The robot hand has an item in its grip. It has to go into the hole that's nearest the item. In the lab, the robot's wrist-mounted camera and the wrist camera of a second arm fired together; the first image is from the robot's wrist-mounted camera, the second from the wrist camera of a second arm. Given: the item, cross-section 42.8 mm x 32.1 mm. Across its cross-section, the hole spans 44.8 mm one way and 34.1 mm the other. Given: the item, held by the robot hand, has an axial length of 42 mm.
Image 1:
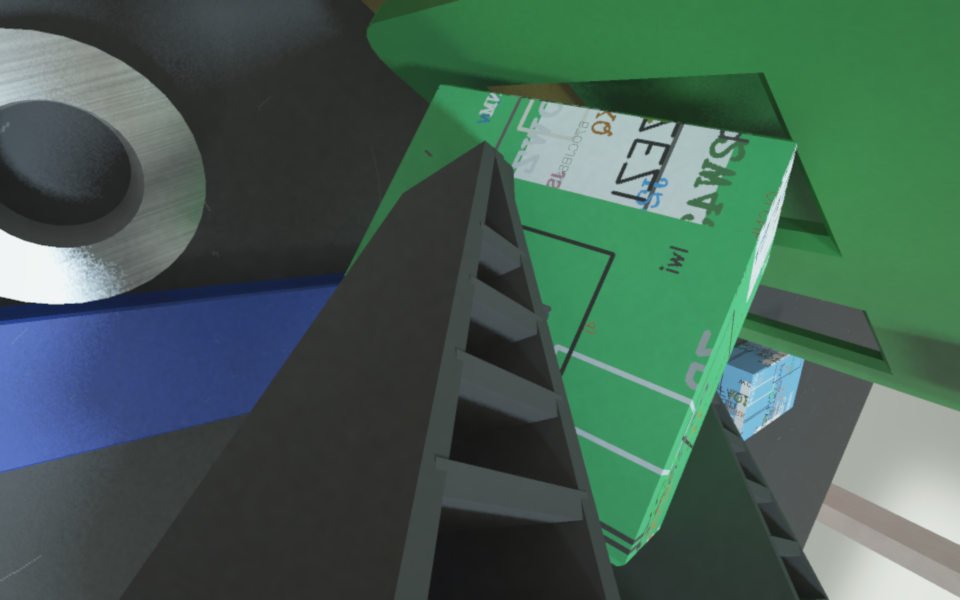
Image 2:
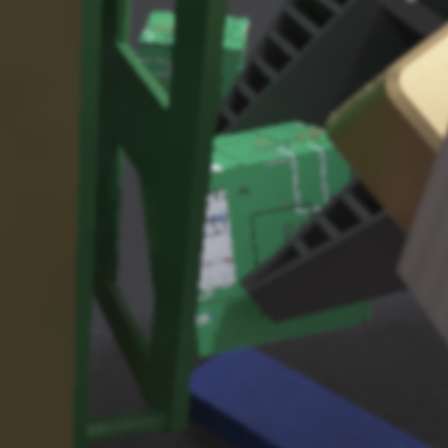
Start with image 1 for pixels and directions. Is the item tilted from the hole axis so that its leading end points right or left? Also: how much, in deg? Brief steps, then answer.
Leading end at (613, 174)
20 mm back along its center line: (556, 303)
If it were straight, that would be at (549, 301)
The difference has a component of 7.2 px right
At about 7.35 px/mm, that's 7.2 / 7.35 = 1.0 mm
Its rear end leans asin(1.0 / 20) = 3° that way, so its leading end points left
=> left, 3°
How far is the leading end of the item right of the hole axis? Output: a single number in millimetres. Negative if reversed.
-1.7
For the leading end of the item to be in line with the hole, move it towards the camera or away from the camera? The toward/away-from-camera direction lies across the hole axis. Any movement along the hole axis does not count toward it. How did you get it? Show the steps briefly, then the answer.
Image 1: leading end at (613, 174), hole at (631, 167)
Image 2: leading end at (165, 251), hole at (145, 247)
Let g be the gap along the axis, d the offset away from image 1's camera, and s the offset to the right in image 1
s ≈ -1.7 mm
In image 1 it looks 1.9 mm out along the axis: 0.92 g + 0.38 d = 1.9
In image 2 it looks 4.4 mm out along the axis: 0.96 g - 0.29 d - 0.02 s = 4.4
Solving: g = 3.5 mm, d = -3.5 mm
=> away
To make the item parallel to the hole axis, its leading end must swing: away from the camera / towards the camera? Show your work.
Leading end at (613, 174)
20 mm back along its center line: (556, 303)
If it were straight, that would be at (549, 301)
The difference has a component of 0.8 px towards the camera
At about 0.78 px/mm, that's 0.8 / 0.78 = 1.0 mm
Its rear end leans asin(1.0 / 20) = 3° that way, so its leading end points away from the camera
=> towards
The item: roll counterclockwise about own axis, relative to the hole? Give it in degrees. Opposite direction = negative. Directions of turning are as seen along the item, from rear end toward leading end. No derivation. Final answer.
-19
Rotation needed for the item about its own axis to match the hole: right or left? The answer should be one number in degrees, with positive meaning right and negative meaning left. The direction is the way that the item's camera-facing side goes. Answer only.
-19
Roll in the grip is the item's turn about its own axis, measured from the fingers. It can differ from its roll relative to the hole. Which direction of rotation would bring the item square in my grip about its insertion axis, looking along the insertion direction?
Counterclockwise
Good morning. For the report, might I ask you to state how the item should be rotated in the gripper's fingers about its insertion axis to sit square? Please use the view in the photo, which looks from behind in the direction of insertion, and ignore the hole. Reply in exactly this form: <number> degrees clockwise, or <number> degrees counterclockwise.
19 degrees counterclockwise
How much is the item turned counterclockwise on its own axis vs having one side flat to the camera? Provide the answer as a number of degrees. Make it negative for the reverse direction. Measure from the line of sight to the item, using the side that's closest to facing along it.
+21
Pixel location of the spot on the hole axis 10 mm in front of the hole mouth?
(601, 227)
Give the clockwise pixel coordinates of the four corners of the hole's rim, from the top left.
(464, 96), (747, 87), (823, 248), (578, 203)
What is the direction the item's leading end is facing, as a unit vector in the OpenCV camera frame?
[0.42, -0.90, 0.10]
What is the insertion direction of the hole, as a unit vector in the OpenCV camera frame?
[0.46, -0.89, 0.05]
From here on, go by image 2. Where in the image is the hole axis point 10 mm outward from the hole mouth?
(185, 242)
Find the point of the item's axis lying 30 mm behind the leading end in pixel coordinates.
(285, 227)
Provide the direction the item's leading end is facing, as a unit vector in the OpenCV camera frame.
[-0.98, 0.19, -0.07]
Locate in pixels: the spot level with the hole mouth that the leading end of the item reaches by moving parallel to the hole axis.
(150, 253)
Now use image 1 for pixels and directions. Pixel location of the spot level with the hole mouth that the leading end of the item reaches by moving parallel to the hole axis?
(625, 152)
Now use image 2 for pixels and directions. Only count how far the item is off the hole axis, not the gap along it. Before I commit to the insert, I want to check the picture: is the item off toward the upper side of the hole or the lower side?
It's off toward the lower side in the picture.
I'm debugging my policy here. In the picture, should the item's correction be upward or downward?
Upward
